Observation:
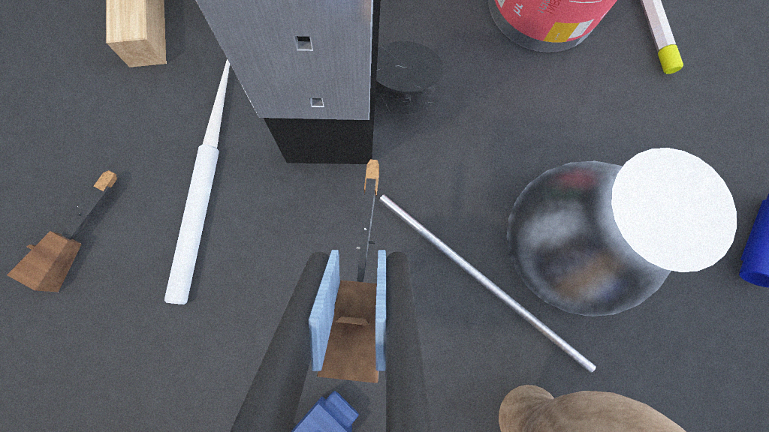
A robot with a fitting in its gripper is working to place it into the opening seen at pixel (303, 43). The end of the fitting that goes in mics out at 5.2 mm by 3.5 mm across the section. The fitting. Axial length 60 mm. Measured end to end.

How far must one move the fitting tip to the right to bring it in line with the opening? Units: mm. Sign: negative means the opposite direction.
-20.1

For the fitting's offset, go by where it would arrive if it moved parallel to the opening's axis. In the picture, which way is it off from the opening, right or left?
right

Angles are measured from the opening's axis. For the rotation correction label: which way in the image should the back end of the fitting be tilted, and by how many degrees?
Right, 6°

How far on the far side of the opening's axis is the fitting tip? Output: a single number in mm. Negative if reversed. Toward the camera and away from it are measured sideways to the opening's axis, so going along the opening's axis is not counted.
18.8

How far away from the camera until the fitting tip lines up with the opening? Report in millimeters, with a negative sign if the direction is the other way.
-18.8

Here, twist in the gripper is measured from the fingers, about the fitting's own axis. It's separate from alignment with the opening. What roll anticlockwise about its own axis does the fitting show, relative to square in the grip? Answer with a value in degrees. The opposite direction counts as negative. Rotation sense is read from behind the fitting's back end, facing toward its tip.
0

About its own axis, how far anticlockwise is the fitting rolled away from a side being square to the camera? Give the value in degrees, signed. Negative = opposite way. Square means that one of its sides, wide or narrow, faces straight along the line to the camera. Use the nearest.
4

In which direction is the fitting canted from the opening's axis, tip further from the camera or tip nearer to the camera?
Further

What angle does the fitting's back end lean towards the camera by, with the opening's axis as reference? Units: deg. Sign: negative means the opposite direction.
2

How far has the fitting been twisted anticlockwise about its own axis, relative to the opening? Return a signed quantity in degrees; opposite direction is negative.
3
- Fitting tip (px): [374, 161]
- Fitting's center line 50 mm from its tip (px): [353, 337]
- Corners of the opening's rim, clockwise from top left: [294, 36], [309, 37], [312, 50], [297, 49]
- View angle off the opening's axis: 55°
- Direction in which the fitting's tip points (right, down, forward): [0.10, -0.96, 0.27]
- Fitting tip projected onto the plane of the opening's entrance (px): [374, 86]
